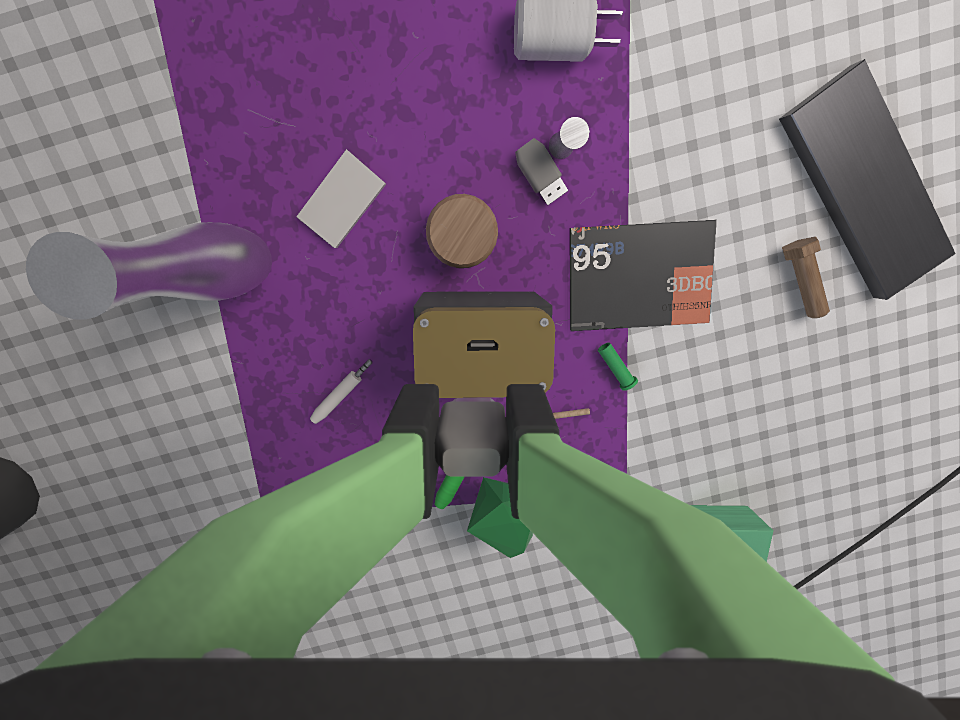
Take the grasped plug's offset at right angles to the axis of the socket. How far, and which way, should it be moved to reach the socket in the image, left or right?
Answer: 6.3 mm right

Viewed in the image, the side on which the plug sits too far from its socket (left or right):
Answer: Left

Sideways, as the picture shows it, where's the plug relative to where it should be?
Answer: Too far left

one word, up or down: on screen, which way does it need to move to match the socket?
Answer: down

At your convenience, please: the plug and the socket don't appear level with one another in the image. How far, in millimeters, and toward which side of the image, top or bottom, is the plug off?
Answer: Toward the top, 2.6 mm

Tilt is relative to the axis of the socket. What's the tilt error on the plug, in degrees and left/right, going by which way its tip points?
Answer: 2° right
